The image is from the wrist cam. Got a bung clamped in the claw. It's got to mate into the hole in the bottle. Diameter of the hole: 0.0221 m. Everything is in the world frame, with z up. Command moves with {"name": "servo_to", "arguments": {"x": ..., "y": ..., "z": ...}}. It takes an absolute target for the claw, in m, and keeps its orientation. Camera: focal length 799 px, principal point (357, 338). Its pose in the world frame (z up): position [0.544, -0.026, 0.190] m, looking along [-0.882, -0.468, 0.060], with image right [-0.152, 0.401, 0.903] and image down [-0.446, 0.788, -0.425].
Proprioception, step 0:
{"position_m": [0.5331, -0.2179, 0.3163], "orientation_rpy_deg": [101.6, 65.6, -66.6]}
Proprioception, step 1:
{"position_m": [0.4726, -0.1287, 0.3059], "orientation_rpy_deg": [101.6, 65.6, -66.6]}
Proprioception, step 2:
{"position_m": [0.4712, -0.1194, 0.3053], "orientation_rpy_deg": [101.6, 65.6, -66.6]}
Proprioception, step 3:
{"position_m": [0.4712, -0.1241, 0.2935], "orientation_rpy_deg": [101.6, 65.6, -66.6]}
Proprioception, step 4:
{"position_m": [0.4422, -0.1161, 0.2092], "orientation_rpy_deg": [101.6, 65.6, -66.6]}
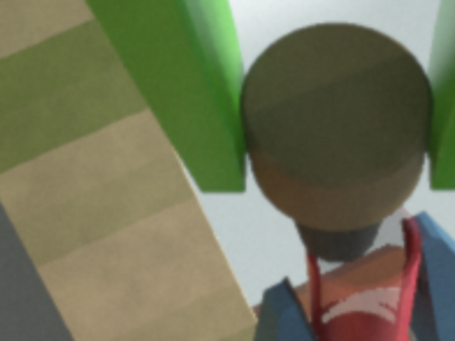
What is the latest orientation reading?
[101.6, 65.6, -66.6]
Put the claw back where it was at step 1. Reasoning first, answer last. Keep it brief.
Now at [0.4422, -0.1161, 0.2092]
Move by [0.0304, -0.0126, 0.0967]
x: 0.4422 + 0.0304 = 0.4726
y: -0.1161 - 0.0126 = -0.1287
z: 0.2092 + 0.0967 = 0.3059
=> {"name": "servo_to", "arguments": {"x": 0.4726, "y": -0.1287, "z": 0.3059}}
